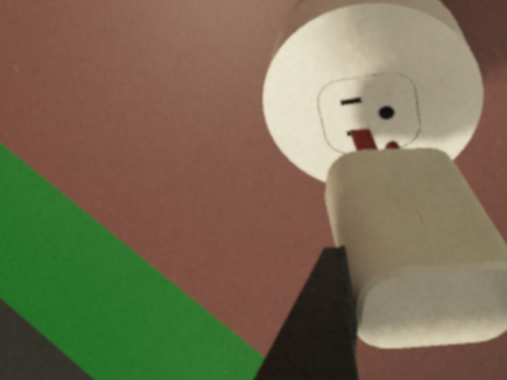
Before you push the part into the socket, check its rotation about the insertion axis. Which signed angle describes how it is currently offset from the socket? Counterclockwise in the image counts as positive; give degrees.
-13°
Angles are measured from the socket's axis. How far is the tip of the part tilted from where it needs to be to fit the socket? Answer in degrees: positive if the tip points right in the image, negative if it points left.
-10°
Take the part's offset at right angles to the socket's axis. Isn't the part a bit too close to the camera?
No
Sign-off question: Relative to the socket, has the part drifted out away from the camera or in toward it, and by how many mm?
Out away from the camera, 4.9 mm
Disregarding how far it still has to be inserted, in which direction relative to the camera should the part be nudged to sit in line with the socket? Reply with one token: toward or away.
toward
